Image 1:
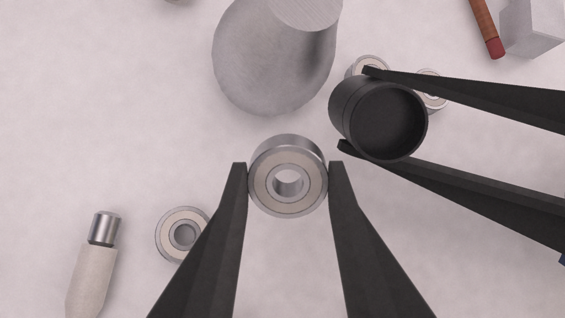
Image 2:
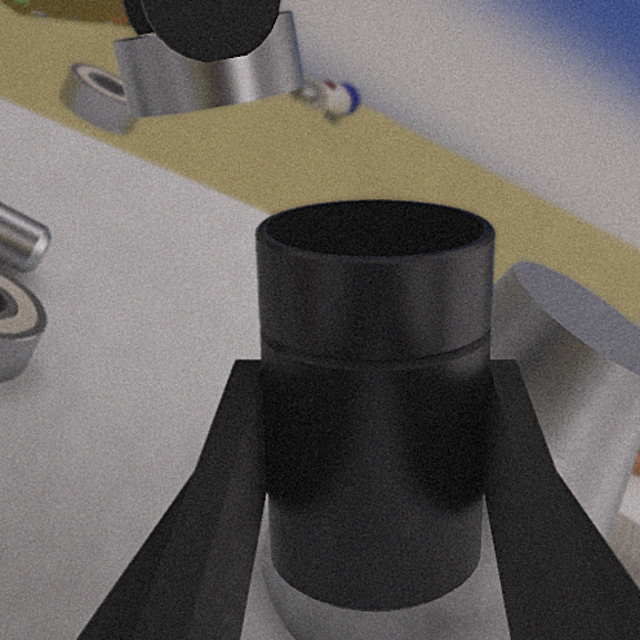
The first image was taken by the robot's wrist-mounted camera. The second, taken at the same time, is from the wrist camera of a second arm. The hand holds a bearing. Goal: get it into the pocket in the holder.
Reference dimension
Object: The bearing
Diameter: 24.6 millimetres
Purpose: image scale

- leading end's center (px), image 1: [287, 169]
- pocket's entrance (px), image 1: [389, 124]
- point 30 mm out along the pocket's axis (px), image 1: [423, 144]
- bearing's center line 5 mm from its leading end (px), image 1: [287, 176]
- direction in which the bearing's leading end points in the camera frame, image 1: [0.01, -0.39, 0.92]
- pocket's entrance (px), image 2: [375, 225]
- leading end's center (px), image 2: [218, 99]
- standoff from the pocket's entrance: 10 mm
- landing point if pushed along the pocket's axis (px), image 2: [222, 171]
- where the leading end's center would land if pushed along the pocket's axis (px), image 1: [285, 161]
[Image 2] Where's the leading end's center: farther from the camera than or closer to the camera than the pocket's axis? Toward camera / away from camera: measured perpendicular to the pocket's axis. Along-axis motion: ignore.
farther
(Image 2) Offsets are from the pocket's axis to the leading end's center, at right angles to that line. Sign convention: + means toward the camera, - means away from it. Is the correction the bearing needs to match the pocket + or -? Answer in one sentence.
The correction is +.
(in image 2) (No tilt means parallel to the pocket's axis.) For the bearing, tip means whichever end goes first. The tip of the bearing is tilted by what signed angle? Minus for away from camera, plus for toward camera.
+3°
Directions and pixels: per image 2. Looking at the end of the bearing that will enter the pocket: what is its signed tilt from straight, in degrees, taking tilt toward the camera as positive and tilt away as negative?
3°
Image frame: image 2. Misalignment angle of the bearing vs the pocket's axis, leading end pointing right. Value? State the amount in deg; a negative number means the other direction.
9
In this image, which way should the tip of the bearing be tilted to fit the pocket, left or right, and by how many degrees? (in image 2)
Left, 9 degrees
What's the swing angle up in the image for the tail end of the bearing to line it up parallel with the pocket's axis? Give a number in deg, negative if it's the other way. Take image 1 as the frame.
8
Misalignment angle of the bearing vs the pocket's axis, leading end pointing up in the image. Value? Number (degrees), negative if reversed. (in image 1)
8
